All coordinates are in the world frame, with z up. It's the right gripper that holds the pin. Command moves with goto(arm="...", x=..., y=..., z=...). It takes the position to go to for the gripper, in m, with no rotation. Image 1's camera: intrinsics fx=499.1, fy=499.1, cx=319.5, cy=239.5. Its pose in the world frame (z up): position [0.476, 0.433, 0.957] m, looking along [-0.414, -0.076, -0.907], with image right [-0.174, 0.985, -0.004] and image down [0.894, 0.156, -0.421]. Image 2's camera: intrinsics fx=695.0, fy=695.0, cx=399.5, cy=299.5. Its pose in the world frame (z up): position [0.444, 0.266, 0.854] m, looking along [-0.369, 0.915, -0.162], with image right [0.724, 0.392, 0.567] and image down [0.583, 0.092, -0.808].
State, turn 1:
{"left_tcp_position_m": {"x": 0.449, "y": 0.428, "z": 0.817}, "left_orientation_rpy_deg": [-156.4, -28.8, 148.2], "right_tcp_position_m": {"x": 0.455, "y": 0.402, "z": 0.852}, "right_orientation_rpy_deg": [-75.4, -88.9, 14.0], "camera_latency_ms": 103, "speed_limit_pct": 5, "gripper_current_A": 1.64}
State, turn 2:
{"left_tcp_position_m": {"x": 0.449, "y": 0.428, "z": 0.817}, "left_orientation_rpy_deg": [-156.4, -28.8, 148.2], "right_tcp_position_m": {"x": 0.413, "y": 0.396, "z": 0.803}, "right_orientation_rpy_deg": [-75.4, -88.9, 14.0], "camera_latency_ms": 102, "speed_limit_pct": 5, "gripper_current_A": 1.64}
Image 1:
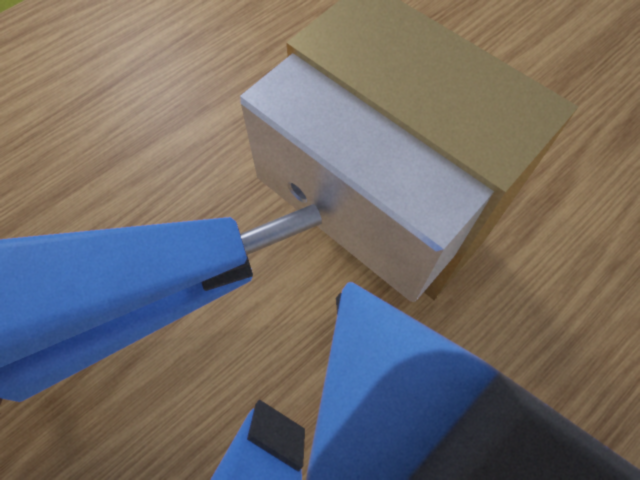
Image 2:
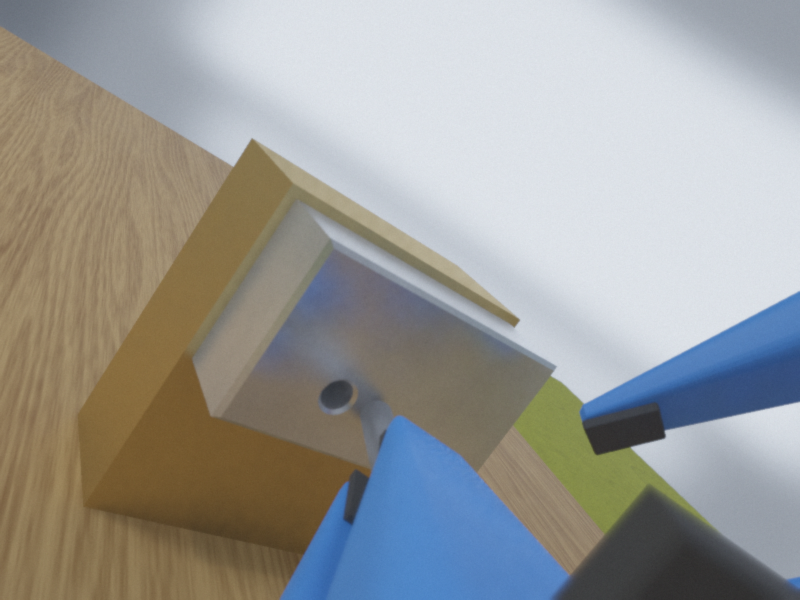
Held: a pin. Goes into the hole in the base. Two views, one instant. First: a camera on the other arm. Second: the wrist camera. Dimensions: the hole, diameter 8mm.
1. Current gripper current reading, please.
1.64 A
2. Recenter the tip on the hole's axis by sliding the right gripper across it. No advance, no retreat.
goto(arm="right", x=0.407, y=0.387, z=0.803)
